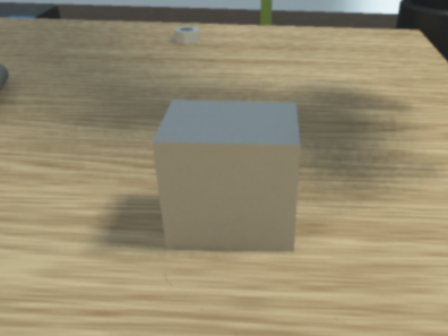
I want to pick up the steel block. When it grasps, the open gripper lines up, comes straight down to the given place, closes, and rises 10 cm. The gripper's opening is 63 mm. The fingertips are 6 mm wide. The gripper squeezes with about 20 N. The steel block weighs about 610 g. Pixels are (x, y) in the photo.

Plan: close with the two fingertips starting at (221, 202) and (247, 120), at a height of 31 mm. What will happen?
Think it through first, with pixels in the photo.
Way in: clear.
The fingers overlap it by 15 mm from their tips.
Width at the pads: 35 mm
Once gripped, the pads press on it about 5° from head-on.
Weight: about 610 g
Center of mass: (232, 175), 2 mm horizontally from the middle of where it's gripped
The pads can hold that.
Answer: It's held firmly, and lifts cleanly.
